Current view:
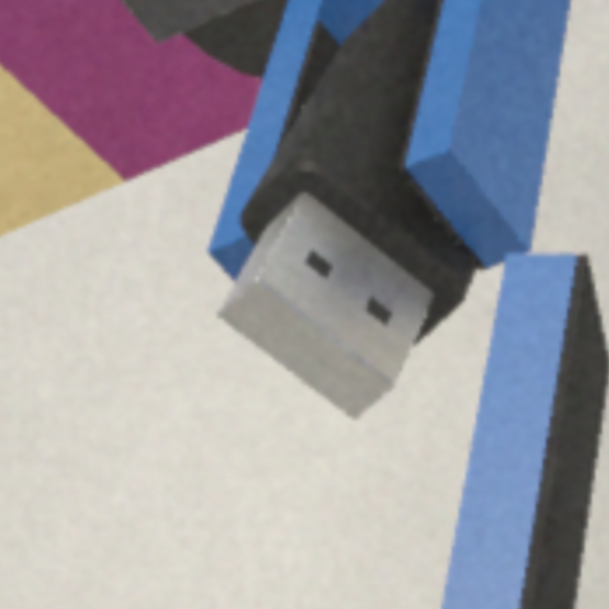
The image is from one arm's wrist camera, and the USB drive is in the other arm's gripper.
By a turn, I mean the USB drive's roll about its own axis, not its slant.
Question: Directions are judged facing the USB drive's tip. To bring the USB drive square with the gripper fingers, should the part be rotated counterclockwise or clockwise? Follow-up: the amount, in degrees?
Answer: Clockwise, 18.7°
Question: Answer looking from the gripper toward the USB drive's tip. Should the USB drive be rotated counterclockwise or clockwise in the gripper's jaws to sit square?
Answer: Counterclockwise
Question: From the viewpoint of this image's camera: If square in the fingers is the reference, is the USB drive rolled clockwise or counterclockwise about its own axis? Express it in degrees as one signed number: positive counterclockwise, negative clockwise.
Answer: 18.7
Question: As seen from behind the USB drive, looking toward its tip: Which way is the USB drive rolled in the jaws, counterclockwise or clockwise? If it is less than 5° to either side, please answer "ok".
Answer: Clockwise
